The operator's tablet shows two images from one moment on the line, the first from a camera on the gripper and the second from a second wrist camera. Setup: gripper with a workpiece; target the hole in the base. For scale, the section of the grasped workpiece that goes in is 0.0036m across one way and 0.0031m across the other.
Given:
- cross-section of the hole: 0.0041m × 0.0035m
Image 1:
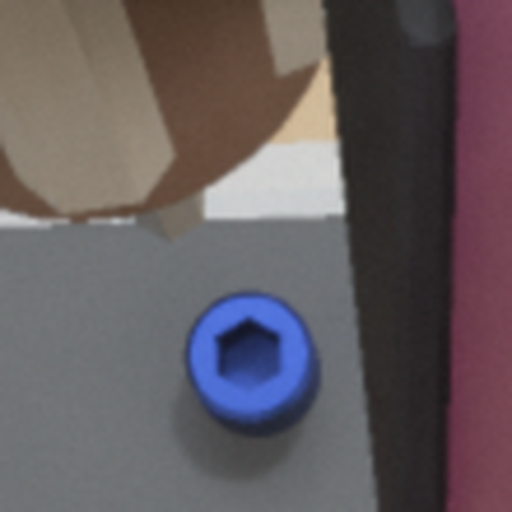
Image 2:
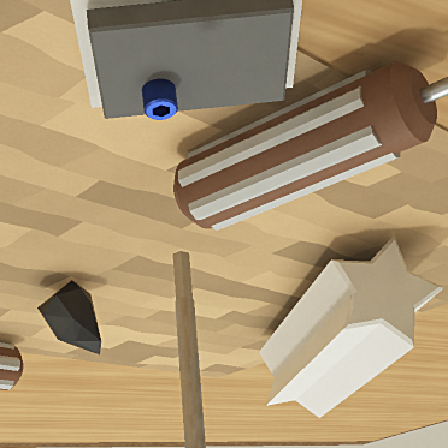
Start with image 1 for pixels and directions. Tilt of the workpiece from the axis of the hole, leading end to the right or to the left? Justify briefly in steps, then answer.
Leading end at [169, 204]
30 mm back along its center line: [115, 55]
If it were straight, that would be at [85, 29]
The difference has a component of 30.3 px to the right
At about 25.38 px/mm, that's 30.3 / 25.38 = 1.2 mm
Its rear end leans asin(1.2 / 30) = 2° that way, so its leading end points to the left
Answer: left
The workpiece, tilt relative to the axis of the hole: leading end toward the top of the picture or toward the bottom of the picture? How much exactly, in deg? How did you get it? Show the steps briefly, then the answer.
Leading end at [169, 204]
30 mm back along its center line: [115, 55]
If it were straight, that would be at [85, 29]
The difference has a component of 26.7 px toward the bottom of the picture
At about 24.76 px/mm, that's 26.7 / 24.76 = 1.1 mm
Its rear end leans asin(1.1 / 30) = 2° that way, so its leading end points toward the top of the picture
Answer: 2° up
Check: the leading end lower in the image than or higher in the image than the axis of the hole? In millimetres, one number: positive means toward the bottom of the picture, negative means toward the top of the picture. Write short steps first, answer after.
Leading end at [169, 204], hole at [248, 354]
Gap along the axis ≈ 32.9 mm
Pushed straight in, it lands at [238, 345]
Its miss has a component of 9.2 px toward the top of the picture
Scale that way ≈ 18.74 px/mm
Offset = 9.2 / 18.74 = 0.5 mm
Answer: -0.5
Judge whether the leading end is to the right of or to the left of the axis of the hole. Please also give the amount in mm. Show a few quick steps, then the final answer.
Leading end at [169, 204], hole at [248, 354]
Gap along the axis ≈ 32.9 mm
Pushed straight in, it lands at [238, 345]
Its miss has a component of 10.1 px to the left
Scale that way ≈ 18.79 px/mm
Offset = 10.1 / 18.79 = 0.5 mm
Answer: 0.5 mm left
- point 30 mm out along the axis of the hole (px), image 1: [188, 228]
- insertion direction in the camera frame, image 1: [0.12, 0.34, 0.93]
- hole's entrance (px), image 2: [161, 111]
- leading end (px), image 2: [181, 255]
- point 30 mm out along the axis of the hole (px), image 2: [176, 240]
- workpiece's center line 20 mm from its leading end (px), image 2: [188, 350]
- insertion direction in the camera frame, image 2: [-0.12, -0.92, 0.37]
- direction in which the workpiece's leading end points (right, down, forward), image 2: [-0.08, -0.91, 0.41]
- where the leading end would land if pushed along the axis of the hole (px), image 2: [163, 112]
